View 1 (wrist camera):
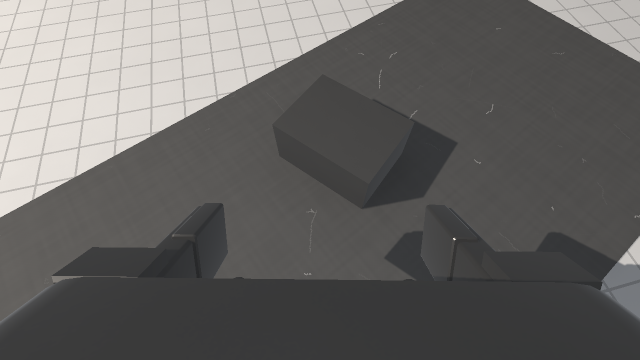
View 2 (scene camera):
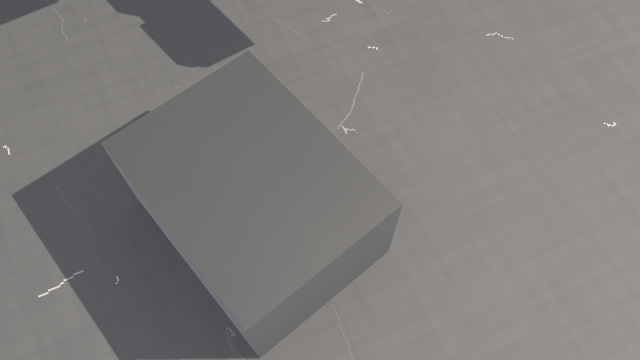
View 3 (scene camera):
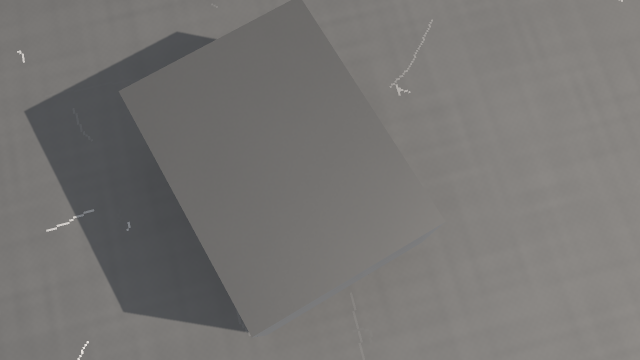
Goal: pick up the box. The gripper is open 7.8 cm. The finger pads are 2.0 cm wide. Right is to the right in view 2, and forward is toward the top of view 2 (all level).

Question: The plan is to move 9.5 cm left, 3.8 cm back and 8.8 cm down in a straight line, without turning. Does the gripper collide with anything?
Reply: Yes.
